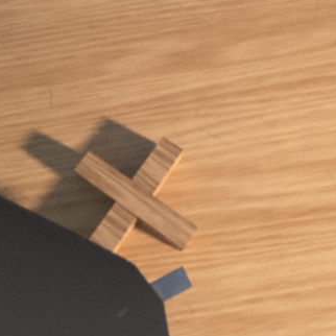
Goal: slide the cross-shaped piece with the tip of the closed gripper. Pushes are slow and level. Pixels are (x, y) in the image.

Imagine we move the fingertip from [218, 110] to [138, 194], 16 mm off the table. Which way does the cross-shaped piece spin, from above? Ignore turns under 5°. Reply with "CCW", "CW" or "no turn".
no turn
